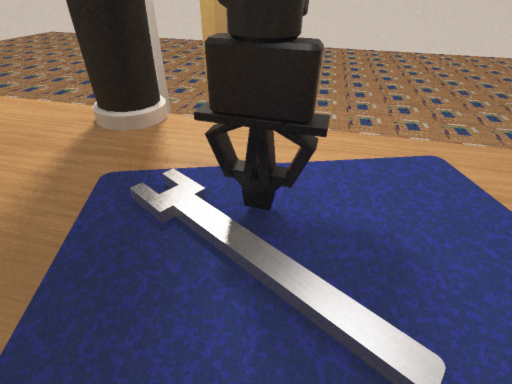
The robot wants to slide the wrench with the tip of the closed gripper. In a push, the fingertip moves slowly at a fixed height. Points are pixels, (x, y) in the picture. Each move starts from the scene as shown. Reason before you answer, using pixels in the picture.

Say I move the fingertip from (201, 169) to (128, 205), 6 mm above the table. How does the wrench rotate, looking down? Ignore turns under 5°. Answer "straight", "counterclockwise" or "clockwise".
Center of mass: (238, 243)
Looking along the push, its line passes 91 mm right of the center of mass.
Pushing on the right turns it counterclockwise.
Answer: counterclockwise

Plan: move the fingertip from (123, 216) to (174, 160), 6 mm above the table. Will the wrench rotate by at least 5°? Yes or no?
Center of mass: (238, 243)
Looking along the push, its line passes 91 mm left of the center of mass.
Pushing on the left turns it clockwise.
Answer: Yes

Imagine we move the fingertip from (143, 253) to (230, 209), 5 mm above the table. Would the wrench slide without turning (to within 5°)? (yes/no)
Center of mass: (238, 243)
Looking along the push, its line passes 33 mm left of the center of mass.
Pushing on the left turns it clockwise.
Answer: no

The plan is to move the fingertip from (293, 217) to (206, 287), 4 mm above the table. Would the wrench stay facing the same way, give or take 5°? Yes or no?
Center of mass: (238, 243)
Looking along the push, its line passes 11 mm left of the center of mass.
Pushing on the left turns it clockwise.
Answer: No

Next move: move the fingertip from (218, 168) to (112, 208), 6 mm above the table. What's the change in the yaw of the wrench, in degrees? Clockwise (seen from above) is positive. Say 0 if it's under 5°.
Center of mass: (238, 243)
Looking along the push, its line passes 89 mm right of the center of mass.
Pushing on the right turns it counterclockwise.
Answer: -27
